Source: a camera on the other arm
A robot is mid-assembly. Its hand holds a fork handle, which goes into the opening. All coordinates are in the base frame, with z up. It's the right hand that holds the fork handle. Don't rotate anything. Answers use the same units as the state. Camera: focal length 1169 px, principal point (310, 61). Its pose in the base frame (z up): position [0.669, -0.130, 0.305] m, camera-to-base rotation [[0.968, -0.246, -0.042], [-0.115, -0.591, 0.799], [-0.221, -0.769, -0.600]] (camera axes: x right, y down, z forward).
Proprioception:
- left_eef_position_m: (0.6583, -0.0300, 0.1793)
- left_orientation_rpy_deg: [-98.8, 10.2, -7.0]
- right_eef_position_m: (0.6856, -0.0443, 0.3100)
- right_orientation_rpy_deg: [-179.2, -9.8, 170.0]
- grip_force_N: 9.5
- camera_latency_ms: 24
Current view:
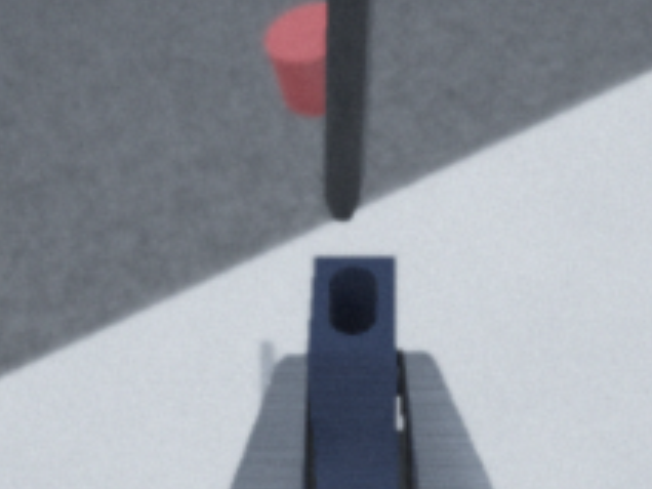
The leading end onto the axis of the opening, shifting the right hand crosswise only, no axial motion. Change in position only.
(0.0012, 0.0068, -0.0002)
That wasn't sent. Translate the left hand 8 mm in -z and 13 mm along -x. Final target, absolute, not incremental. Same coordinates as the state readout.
(0.6453, -0.0300, 0.1713)
